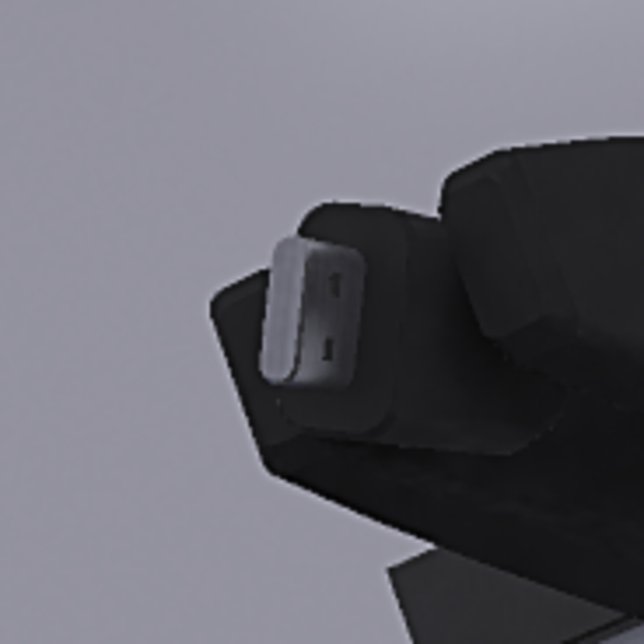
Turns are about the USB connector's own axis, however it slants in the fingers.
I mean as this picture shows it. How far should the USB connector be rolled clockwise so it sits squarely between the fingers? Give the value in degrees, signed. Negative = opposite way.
-28.9
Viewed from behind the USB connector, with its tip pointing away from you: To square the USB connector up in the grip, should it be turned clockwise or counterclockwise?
clockwise
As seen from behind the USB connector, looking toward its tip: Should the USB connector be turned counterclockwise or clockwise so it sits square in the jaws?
clockwise
